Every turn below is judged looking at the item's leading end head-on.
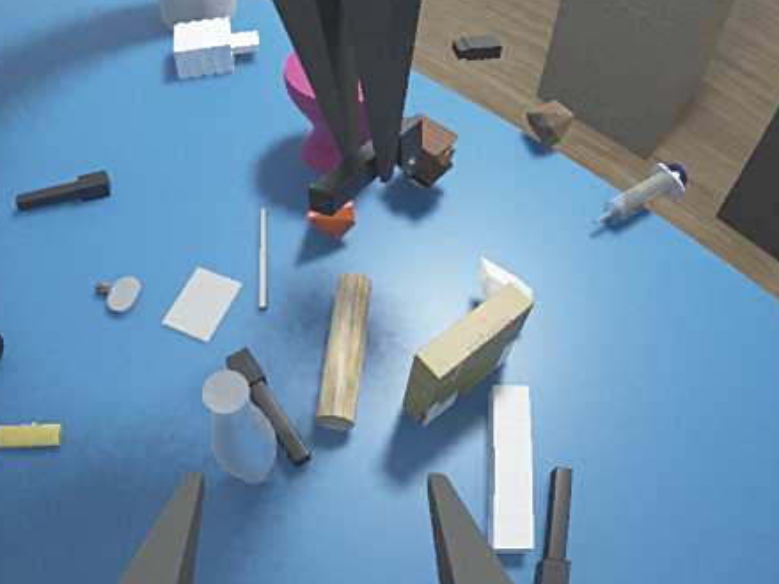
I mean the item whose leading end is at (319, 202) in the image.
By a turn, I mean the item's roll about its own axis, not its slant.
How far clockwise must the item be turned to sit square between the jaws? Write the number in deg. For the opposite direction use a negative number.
-5
